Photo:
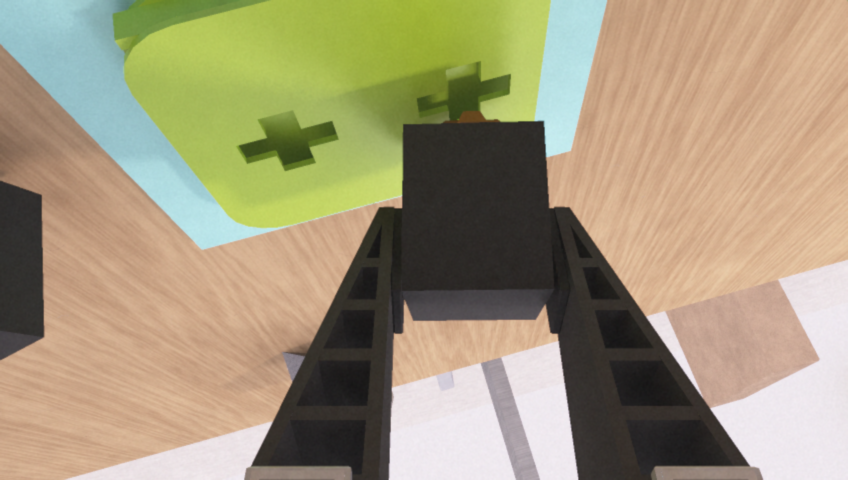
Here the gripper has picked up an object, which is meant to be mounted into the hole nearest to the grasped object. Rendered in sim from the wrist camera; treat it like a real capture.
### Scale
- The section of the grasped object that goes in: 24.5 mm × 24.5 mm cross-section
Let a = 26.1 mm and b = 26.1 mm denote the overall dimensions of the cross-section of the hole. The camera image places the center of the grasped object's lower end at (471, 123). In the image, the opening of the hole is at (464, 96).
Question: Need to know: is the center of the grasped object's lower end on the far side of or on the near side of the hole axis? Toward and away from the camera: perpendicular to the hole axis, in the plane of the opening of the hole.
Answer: far side
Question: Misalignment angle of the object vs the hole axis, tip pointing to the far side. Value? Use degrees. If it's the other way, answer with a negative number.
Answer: -4.1
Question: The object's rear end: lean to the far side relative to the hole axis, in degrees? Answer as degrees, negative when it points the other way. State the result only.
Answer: 4.1
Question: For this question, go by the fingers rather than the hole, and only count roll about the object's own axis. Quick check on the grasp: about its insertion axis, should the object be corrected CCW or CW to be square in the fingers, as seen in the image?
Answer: CW
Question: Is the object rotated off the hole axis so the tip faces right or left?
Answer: right
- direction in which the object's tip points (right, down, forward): [0.00, -0.96, 0.29]
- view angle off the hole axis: 55.2 degrees
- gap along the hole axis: 6 mm
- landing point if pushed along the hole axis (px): (465, 106)
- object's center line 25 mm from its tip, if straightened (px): (498, 201)
